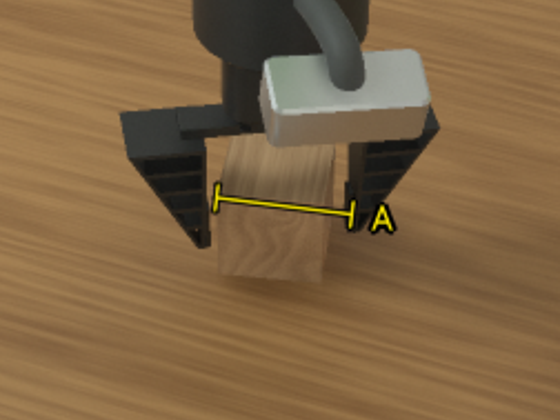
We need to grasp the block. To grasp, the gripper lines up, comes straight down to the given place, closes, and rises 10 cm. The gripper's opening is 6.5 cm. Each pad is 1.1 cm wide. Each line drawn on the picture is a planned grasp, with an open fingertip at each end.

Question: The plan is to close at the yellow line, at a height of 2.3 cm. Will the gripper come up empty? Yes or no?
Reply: No
